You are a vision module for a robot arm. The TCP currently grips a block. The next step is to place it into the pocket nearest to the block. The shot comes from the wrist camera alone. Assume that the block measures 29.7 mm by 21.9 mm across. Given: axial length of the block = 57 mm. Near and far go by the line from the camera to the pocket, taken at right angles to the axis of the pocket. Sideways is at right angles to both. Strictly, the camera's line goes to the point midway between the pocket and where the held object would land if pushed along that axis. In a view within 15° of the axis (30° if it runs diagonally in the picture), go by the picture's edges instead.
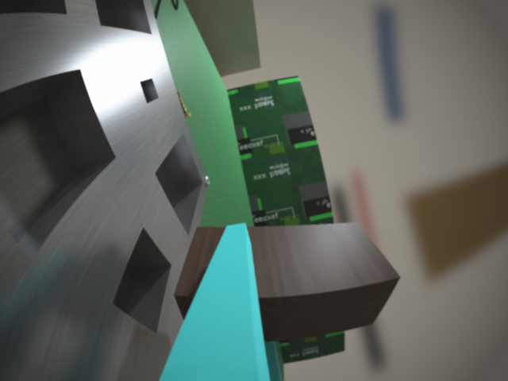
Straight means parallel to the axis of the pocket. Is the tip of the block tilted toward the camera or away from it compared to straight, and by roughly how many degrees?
Toward the camera, 10.7°

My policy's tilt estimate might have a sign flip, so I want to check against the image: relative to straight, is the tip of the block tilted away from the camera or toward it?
The tip is tilted toward the camera.

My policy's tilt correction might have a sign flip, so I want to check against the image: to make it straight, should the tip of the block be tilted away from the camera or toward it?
The tip should be tilted away from the camera.

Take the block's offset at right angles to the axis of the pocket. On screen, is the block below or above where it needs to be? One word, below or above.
below

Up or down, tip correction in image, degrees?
Down 7.7°

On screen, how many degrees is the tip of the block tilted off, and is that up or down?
7.7°, up

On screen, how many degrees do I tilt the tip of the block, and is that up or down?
7.7°, down
